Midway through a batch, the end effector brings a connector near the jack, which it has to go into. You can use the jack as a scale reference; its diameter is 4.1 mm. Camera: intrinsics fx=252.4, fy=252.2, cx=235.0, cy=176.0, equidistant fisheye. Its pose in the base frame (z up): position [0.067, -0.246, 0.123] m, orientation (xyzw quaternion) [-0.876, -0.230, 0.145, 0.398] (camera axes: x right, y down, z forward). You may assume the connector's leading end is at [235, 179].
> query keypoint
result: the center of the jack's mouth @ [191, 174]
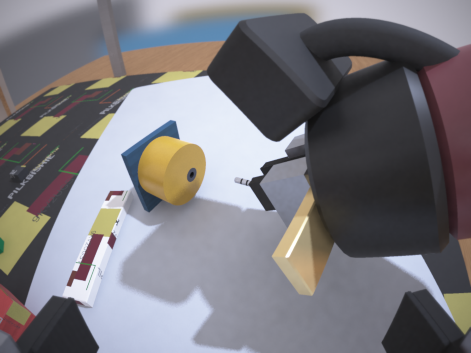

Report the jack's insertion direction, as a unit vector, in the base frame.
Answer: [-1.00, 0.00, 0.00]
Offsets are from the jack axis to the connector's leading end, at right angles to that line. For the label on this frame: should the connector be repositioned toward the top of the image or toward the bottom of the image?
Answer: Bottom
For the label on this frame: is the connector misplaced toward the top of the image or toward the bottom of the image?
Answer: Top
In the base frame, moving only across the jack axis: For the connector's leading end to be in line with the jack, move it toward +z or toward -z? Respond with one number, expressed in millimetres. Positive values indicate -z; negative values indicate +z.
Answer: +4.6
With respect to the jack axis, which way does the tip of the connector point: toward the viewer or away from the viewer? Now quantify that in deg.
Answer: Hard to tell from this view: probably between 19.0° toward and 12.0° away. I'd look again from closer, or from another side.
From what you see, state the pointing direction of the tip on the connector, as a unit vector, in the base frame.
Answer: [-1.00, -0.05, -0.03]
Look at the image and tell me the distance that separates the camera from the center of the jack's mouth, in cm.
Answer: 16.3 cm
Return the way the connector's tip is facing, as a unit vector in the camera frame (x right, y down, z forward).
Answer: [-0.88, -0.23, 0.42]
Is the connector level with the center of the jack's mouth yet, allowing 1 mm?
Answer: no
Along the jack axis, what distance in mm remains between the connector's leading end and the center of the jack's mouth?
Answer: 30.5 mm
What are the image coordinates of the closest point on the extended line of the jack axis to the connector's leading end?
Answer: [232, 189]
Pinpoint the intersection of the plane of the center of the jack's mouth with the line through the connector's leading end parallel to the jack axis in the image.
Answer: [194, 165]
